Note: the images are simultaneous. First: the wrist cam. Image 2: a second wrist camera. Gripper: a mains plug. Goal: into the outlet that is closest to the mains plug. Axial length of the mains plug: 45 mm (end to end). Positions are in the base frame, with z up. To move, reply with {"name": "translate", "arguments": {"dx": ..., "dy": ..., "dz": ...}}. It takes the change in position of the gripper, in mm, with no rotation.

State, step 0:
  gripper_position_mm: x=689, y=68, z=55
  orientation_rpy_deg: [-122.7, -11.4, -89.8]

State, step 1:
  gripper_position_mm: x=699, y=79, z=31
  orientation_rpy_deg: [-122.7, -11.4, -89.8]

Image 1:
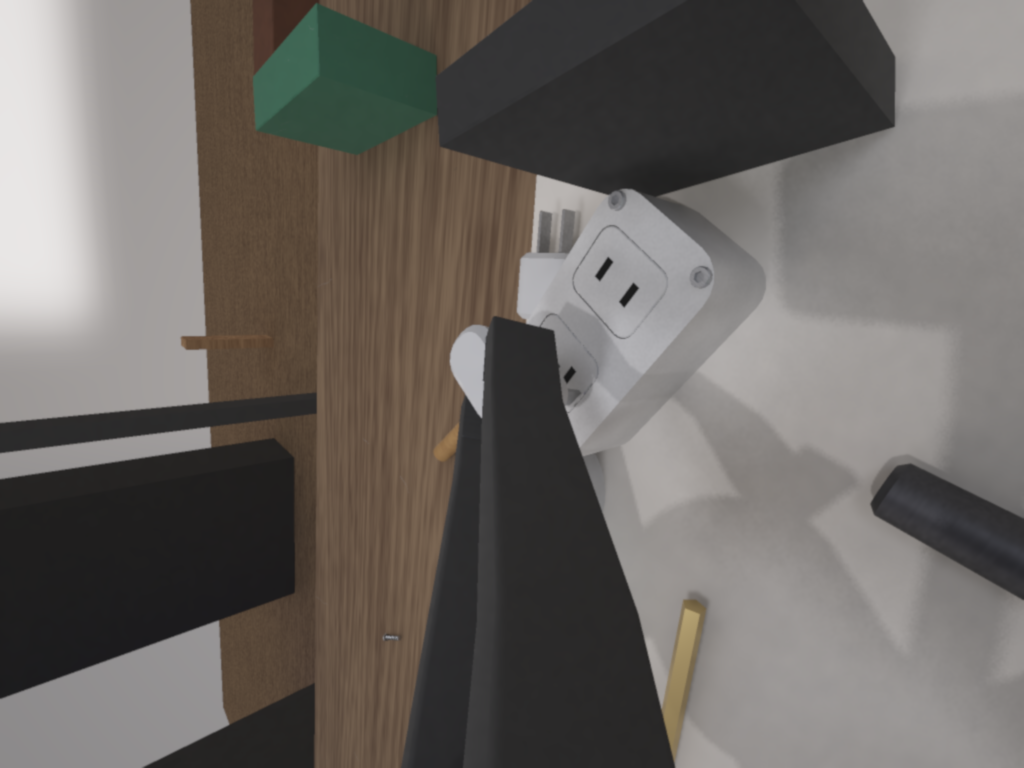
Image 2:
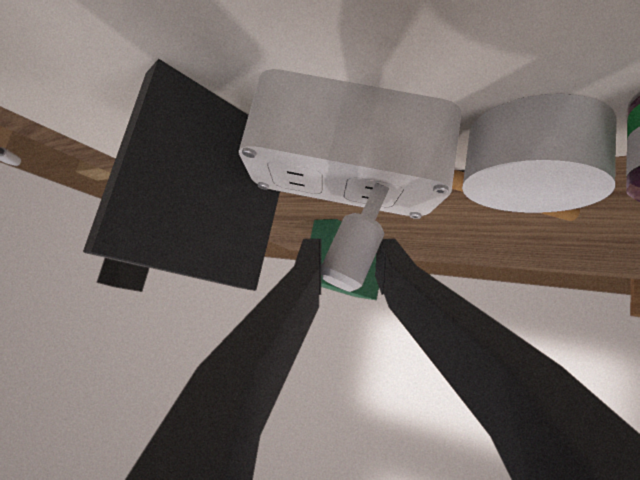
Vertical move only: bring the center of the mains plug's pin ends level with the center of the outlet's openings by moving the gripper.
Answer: {"name": "translate", "arguments": {"dx": 0, "dy": 0, "dz": -1}}
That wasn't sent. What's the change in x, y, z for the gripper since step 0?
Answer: x=10, y=11, z=-24
